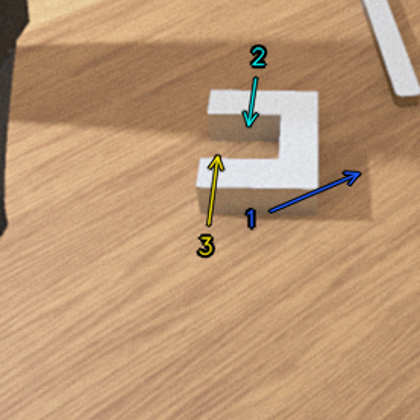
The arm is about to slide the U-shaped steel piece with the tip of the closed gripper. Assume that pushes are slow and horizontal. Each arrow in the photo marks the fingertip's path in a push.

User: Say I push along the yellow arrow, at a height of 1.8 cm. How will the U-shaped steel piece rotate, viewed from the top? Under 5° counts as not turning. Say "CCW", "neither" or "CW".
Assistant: CW
